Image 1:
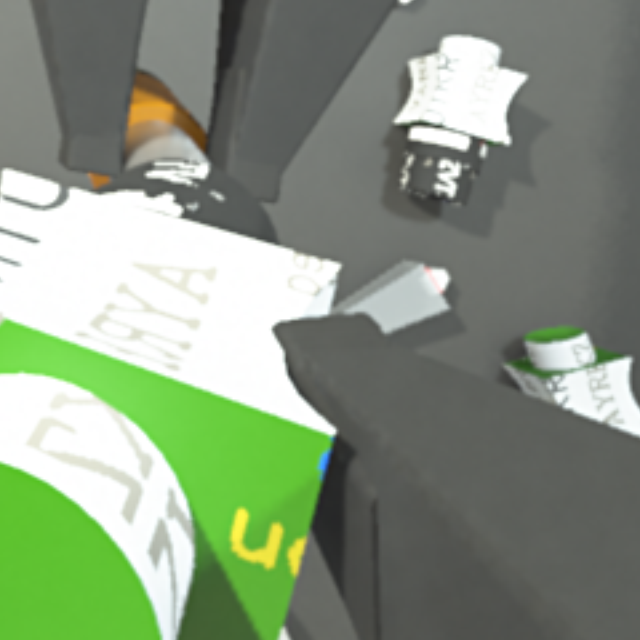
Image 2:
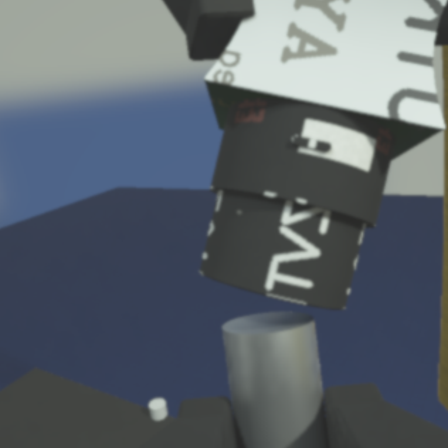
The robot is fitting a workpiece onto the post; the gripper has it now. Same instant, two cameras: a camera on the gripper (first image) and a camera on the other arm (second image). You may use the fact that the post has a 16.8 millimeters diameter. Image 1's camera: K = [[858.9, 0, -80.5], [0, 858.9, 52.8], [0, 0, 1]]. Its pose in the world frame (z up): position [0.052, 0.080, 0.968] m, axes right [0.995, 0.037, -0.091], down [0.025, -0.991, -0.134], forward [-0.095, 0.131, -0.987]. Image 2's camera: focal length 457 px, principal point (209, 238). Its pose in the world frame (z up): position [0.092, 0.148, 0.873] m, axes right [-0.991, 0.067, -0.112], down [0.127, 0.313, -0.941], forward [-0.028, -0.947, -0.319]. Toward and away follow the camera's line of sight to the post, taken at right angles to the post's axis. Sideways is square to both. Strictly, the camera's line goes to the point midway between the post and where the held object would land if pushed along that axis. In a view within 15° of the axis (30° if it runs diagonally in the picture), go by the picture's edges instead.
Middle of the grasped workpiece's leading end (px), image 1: (180, 249)
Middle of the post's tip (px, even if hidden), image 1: (184, 221)
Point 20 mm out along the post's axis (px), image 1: (216, 275)
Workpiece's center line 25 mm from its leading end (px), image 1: (144, 320)
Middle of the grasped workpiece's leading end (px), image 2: (270, 289)
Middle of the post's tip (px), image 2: (267, 321)
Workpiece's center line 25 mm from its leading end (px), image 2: (301, 160)
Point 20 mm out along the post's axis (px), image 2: (253, 213)
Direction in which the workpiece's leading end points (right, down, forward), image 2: [-0.23, 0.97, 0.01]
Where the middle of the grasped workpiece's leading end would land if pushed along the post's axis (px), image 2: (274, 318)
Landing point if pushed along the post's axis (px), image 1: (173, 235)

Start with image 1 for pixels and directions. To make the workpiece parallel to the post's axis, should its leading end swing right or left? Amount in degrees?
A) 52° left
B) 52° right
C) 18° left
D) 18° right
C

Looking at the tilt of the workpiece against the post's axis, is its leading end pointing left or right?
Right

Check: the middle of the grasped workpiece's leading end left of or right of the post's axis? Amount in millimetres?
3 mm left

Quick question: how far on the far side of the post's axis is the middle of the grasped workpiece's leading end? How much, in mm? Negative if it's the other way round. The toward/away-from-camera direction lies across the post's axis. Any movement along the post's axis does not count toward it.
+1

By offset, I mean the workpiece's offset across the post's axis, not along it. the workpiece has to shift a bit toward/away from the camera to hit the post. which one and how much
toward, 1 mm

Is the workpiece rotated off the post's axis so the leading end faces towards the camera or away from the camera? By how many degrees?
11° away

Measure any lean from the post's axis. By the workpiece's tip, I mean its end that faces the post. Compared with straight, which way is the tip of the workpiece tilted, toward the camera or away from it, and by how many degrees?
Away from the camera, 11°
